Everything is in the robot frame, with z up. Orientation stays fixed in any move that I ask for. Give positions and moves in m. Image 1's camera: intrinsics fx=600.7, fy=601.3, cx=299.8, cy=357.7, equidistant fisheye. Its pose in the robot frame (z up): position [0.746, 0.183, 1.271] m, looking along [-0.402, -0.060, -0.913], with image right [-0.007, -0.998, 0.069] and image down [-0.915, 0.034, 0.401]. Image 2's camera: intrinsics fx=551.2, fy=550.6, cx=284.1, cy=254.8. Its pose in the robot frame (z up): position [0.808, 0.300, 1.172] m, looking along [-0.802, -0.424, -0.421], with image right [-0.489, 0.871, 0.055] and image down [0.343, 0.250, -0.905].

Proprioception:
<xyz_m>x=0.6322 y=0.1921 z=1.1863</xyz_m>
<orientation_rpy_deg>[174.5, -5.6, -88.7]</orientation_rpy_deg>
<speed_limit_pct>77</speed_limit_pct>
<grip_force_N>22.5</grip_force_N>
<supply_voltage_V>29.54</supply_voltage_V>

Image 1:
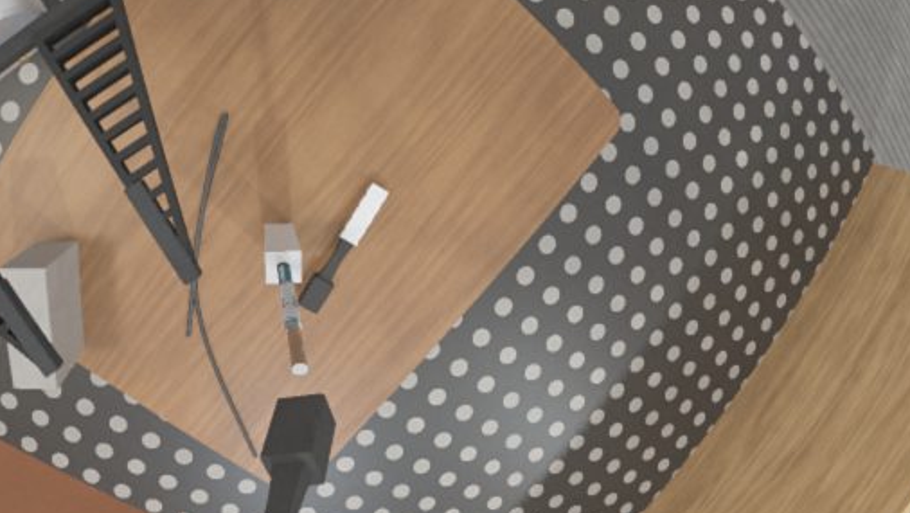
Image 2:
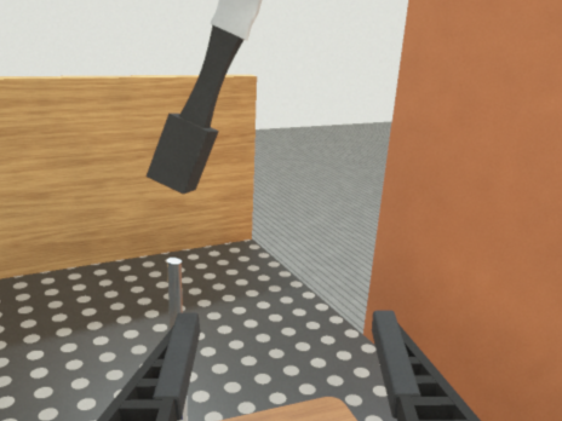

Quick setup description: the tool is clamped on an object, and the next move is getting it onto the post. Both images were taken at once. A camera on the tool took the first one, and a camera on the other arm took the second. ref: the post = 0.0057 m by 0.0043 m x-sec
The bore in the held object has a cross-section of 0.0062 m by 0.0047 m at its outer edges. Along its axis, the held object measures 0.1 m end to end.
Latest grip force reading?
22.5 N
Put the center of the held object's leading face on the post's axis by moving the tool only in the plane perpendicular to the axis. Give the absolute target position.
x=0.6321 y=0.1921 z=1.1863
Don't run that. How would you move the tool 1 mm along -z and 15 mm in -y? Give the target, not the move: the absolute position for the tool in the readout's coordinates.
x=0.6322 y=0.1771 z=1.1853
